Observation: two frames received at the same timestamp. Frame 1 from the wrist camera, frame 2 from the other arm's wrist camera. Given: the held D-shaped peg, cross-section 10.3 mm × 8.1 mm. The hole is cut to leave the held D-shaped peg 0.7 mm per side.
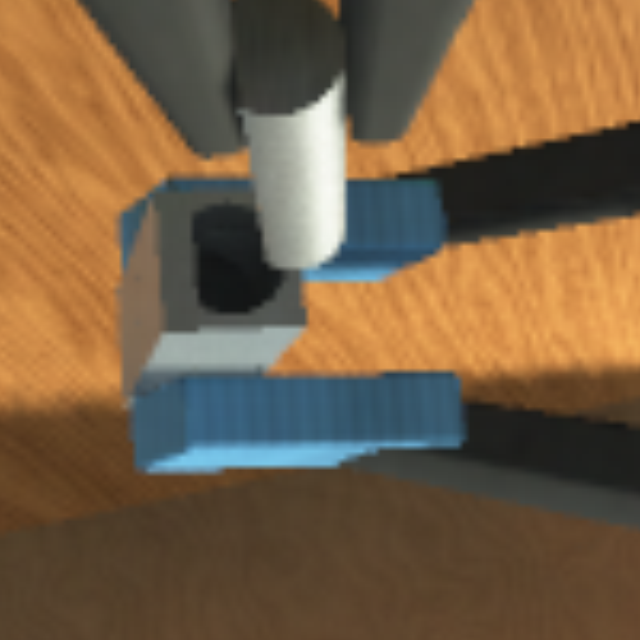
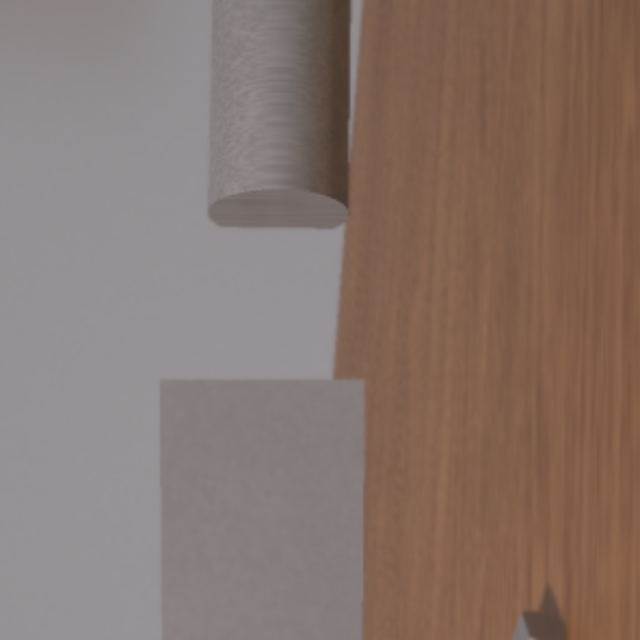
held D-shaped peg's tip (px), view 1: (293, 218)
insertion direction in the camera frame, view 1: [-0.06, 0.23, 0.97]
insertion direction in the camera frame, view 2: [0.00, 1.00, 0.10]
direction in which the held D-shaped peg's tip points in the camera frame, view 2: [-0.02, 1.00, -0.08]
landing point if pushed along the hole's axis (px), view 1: (275, 245)
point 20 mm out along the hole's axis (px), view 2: (262, 118)
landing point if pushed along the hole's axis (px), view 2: (277, 380)
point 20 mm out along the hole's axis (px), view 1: (257, 213)
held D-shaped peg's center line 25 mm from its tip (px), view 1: (286, 150)
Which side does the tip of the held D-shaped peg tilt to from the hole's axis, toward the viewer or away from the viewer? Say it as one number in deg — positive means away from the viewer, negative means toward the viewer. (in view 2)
-10
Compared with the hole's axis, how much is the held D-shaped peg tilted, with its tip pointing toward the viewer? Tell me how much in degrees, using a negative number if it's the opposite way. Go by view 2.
10
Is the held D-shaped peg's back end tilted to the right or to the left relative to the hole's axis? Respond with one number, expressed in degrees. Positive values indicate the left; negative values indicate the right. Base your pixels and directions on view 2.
-1
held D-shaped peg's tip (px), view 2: (278, 214)
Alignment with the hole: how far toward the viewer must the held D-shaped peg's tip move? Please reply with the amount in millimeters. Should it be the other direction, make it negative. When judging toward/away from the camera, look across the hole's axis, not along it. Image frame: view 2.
-4.8
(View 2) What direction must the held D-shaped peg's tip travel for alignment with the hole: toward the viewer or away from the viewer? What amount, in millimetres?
4.8 mm away
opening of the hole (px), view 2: (262, 381)
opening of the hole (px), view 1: (230, 258)
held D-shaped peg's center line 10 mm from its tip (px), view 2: (280, 82)
